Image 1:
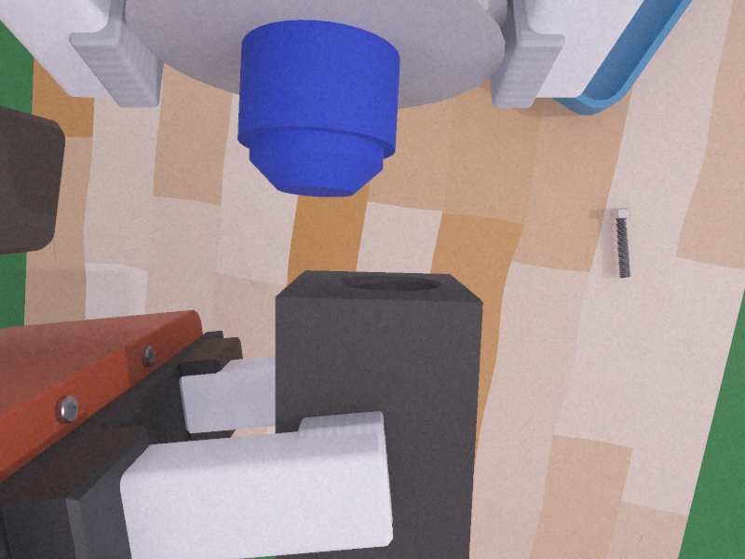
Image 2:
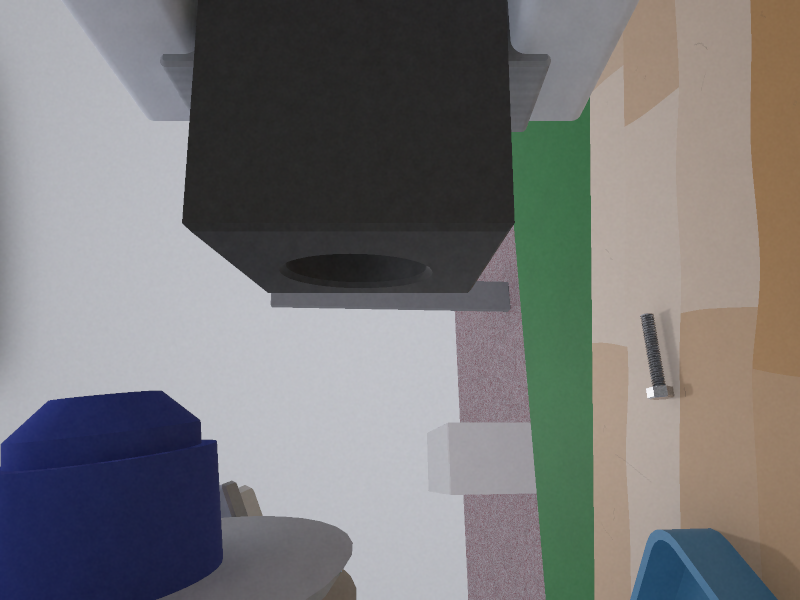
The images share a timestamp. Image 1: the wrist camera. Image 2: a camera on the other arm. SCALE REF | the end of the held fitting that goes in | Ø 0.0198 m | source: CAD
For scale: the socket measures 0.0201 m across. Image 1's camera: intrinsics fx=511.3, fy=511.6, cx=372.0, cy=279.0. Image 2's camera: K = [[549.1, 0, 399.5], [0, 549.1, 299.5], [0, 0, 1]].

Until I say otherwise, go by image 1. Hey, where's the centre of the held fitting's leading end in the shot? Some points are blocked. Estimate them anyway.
(315, 191)

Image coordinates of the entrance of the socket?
(390, 282)

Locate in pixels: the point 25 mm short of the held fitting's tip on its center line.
(323, 22)

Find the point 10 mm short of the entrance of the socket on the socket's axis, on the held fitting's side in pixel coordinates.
(392, 234)

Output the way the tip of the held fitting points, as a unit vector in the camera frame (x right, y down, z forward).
[-0.05, 1.00, 0.03]

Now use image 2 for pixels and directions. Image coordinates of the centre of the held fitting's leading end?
(107, 395)

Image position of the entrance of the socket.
(356, 273)

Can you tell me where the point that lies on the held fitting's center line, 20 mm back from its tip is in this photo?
(111, 579)

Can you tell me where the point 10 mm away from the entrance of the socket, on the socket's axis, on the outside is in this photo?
(355, 343)

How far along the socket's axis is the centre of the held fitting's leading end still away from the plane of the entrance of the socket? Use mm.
17.3 mm

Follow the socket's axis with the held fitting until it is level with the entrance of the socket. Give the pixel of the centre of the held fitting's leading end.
(120, 249)

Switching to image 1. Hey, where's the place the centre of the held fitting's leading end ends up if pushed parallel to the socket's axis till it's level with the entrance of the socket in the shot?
(314, 305)

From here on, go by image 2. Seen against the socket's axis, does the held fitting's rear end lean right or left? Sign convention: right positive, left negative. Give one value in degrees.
6.1

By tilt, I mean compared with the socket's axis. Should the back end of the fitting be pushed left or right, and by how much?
Left, 6.1°

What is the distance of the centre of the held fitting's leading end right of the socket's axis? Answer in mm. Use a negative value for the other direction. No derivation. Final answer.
-29.9

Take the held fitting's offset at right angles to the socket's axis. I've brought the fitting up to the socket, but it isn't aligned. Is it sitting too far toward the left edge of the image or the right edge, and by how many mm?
The left edge, 29.9 mm

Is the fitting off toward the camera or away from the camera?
toward the camera

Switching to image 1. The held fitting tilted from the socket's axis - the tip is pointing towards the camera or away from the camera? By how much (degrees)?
Towards, 5.9°

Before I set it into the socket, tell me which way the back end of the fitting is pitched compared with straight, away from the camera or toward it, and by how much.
Away from the camera by 5.9°
